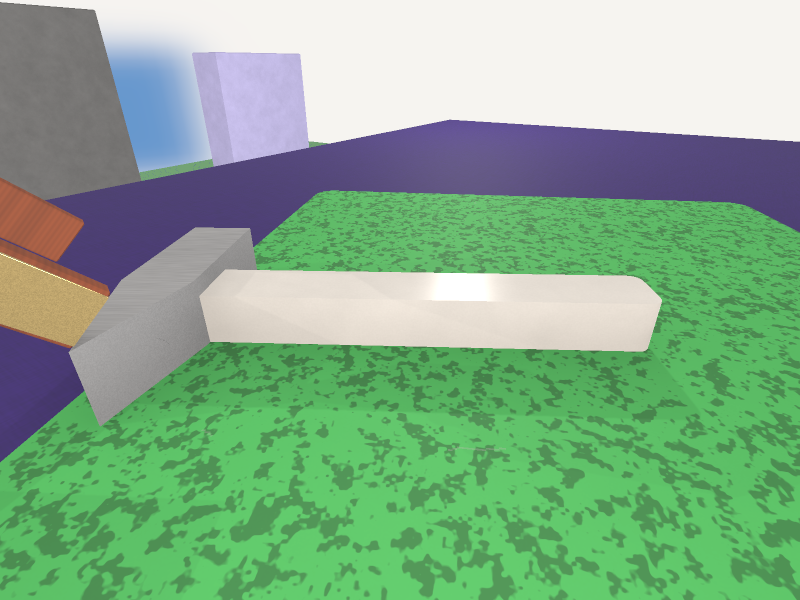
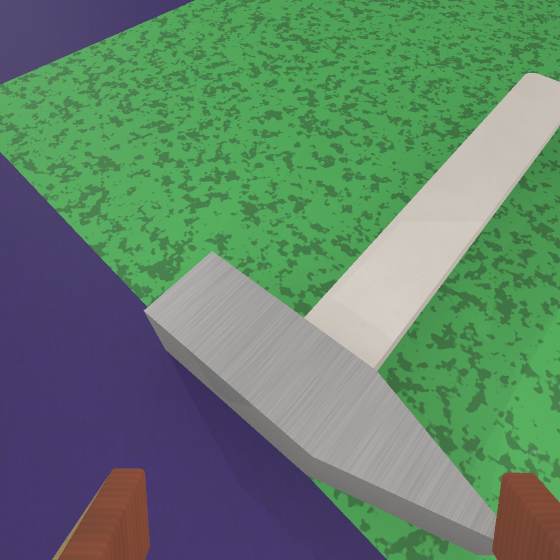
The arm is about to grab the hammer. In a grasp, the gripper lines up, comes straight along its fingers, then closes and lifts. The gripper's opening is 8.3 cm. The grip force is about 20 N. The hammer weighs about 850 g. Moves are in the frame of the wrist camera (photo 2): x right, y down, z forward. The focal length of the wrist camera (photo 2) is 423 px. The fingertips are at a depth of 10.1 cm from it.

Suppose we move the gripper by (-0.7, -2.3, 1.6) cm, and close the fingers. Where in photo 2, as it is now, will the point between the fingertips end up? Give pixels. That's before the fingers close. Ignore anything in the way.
(290, 397)

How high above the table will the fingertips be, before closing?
3.9 cm

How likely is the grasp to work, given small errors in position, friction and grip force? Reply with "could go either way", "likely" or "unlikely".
unlikely
